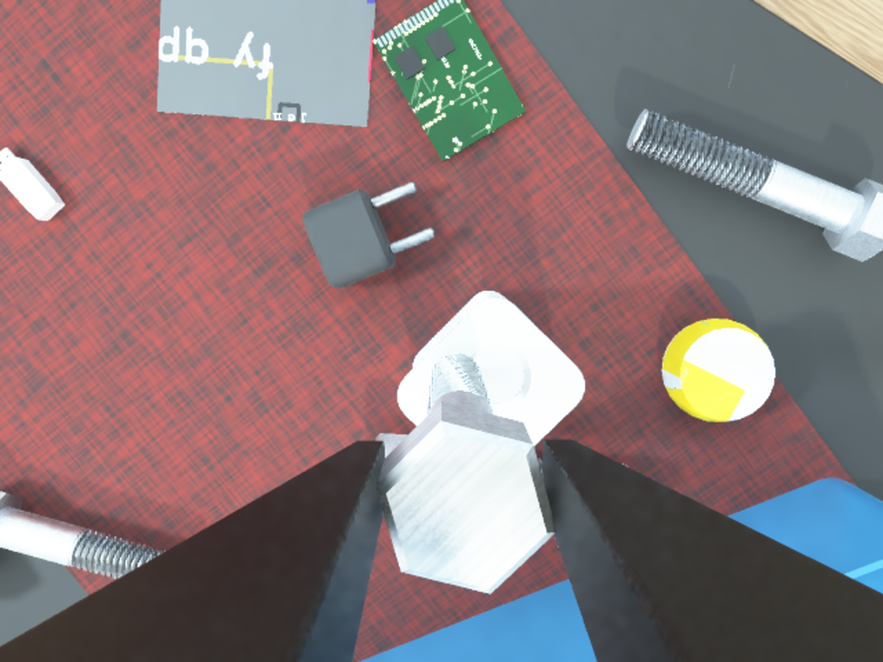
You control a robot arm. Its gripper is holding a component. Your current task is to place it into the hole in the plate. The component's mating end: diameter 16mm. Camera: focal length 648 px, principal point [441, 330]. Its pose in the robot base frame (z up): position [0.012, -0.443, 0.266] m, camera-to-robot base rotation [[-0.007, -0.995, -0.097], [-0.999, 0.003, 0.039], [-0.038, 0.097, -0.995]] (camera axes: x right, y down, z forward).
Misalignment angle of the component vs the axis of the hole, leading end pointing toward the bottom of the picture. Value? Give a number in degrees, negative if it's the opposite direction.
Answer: -2
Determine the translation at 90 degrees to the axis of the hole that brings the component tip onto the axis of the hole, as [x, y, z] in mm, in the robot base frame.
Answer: [-1.2, -12.7, 0.0]
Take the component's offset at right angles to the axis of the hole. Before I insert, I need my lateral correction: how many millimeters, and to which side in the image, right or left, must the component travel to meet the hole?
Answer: 12.7 mm, right
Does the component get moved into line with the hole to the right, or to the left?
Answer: right
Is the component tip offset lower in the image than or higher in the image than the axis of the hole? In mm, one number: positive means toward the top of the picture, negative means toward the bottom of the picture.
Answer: +1.1
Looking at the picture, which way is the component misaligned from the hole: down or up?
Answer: Up
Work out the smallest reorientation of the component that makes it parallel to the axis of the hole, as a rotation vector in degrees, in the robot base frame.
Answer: [-2, 2, 0]
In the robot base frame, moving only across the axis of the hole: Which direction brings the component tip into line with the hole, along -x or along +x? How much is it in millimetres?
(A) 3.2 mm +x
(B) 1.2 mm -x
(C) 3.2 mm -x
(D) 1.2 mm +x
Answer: B
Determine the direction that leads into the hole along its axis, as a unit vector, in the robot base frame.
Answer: [0.00, 0.00, -1.00]
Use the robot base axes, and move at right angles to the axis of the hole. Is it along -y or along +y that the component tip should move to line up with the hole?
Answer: -y
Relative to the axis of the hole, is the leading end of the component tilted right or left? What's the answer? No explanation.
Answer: Left
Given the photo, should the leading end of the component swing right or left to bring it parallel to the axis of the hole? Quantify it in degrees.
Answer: 2° right
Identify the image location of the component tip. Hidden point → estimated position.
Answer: [456, 377]
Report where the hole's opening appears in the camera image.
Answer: [497, 377]
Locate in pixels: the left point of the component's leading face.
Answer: [432, 377]
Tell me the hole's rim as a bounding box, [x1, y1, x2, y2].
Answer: [469, 350, 524, 404]
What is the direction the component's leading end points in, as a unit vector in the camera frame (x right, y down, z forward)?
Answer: [0.01, -0.13, 0.99]
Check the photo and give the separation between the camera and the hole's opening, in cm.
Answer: 20.5 cm
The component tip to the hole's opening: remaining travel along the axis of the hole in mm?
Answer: Unclear from nearly end-on: about 0 to 15 mm. A look from the side would help.
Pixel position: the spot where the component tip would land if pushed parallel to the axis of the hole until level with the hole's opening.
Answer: [456, 374]
